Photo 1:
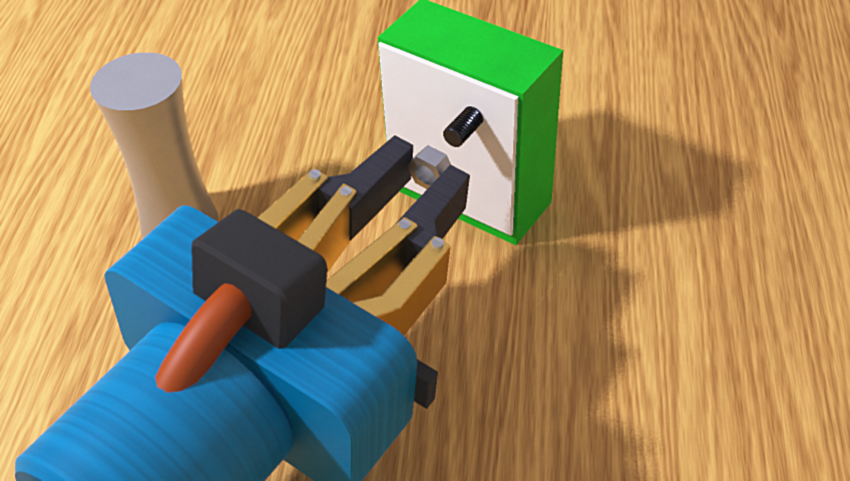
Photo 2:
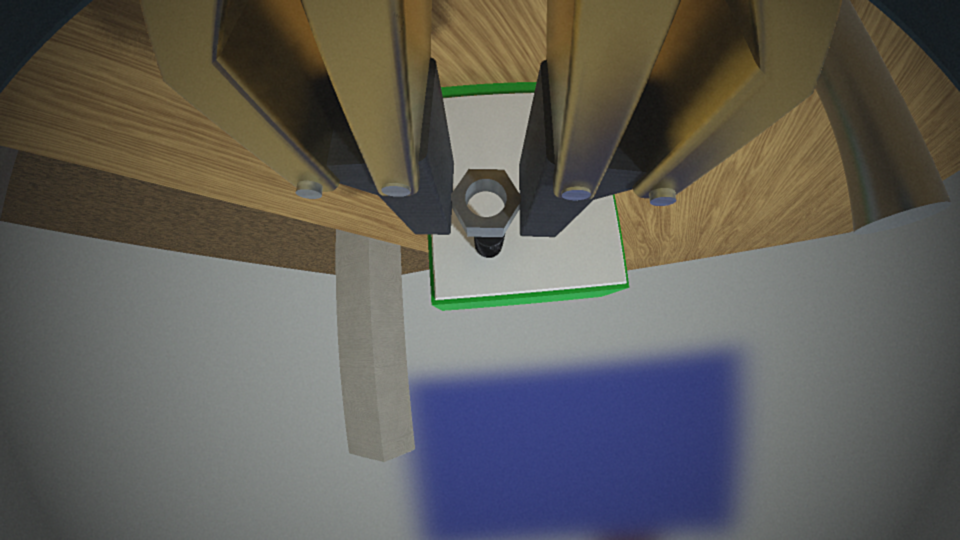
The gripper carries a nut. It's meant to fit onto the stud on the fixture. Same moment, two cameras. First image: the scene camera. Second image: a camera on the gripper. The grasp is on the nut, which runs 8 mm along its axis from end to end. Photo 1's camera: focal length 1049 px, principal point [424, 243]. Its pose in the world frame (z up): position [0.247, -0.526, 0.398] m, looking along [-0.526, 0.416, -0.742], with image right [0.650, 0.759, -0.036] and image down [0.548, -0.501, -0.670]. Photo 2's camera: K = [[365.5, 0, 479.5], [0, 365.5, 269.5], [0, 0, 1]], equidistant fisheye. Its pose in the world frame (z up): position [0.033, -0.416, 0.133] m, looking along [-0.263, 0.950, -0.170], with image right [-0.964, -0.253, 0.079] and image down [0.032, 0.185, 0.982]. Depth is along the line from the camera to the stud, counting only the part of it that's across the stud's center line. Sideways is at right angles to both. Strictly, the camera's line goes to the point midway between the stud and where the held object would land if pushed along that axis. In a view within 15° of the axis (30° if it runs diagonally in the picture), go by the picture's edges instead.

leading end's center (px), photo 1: [436, 162]
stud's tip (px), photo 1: [452, 138]
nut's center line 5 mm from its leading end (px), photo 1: [429, 169]
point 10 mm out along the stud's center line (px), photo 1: [438, 152]
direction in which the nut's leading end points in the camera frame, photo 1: [0.56, -0.63, 0.53]
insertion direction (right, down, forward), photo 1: [0.56, -0.63, 0.54]
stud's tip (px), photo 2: [489, 231]
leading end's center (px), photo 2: [485, 208]
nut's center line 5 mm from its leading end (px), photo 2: [485, 202]
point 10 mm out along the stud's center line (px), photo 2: [490, 221]
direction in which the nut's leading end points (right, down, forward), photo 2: [0.01, 0.18, 0.98]
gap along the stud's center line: 13 mm
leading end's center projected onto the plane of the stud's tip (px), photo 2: [485, 223]
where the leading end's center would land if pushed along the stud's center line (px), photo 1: [454, 144]

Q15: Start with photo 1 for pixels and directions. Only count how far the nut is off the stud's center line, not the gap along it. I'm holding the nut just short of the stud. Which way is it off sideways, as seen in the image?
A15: Right.

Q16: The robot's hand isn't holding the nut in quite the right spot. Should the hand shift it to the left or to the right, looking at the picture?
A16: It should shift it to the left.

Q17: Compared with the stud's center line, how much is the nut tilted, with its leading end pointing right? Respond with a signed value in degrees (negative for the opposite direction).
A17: 0

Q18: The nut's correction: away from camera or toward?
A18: Toward the camera.

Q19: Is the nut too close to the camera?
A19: No.
